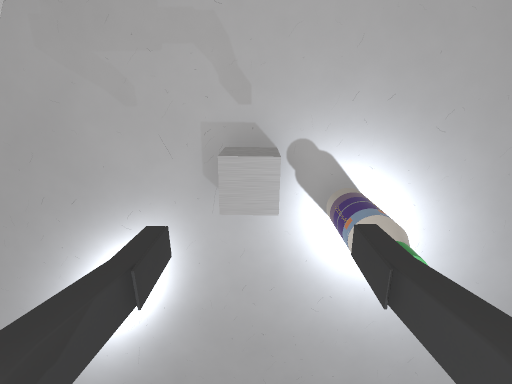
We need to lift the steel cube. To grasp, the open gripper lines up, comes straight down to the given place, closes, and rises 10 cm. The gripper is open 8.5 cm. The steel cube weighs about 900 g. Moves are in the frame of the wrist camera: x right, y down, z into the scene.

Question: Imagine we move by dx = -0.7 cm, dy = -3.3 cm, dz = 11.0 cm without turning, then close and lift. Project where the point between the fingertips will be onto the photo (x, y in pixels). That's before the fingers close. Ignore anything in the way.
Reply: [249, 180]

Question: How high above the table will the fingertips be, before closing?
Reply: 2.8 cm

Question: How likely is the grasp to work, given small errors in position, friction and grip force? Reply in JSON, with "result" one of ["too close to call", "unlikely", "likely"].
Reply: {"result": "likely"}

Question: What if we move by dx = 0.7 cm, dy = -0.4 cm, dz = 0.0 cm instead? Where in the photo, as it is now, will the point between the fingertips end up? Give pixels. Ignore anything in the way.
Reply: [275, 232]

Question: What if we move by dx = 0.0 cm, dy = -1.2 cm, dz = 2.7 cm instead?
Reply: [259, 211]

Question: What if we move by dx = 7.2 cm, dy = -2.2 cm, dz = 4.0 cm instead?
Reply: [377, 193]
